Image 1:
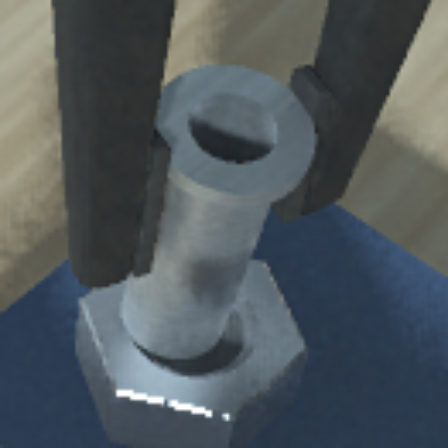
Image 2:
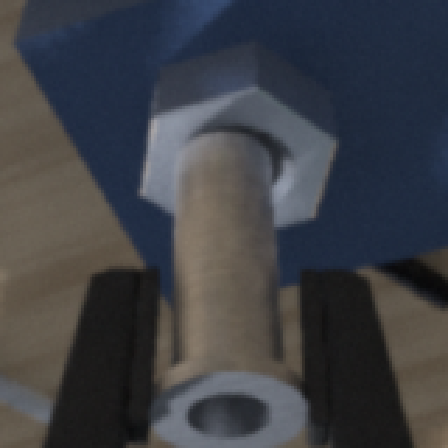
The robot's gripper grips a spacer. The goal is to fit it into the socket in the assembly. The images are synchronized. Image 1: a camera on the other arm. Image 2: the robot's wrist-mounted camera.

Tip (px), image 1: (173, 313)
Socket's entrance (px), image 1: (192, 323)
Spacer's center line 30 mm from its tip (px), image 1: (225, 150)
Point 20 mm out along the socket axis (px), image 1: (213, 207)
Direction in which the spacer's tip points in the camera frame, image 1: [-0.04, 0.59, 0.81]
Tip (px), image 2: (223, 165)
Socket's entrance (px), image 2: (237, 171)
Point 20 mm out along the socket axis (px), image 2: (237, 294)
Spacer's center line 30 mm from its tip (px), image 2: (228, 383)
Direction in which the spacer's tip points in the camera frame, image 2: [-0.02, -0.67, 0.74]
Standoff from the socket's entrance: 0.1 cm
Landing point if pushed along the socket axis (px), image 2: (223, 161)
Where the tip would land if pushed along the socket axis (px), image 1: (172, 317)
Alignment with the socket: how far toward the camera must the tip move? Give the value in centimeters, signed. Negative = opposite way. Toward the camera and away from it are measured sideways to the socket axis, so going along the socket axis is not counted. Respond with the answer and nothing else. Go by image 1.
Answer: 0.0
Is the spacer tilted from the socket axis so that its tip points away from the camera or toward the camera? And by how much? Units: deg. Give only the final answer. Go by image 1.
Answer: Away, 3.7 degrees
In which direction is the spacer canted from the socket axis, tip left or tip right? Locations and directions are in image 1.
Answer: Left
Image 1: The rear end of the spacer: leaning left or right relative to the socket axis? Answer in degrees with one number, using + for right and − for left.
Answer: 4.8
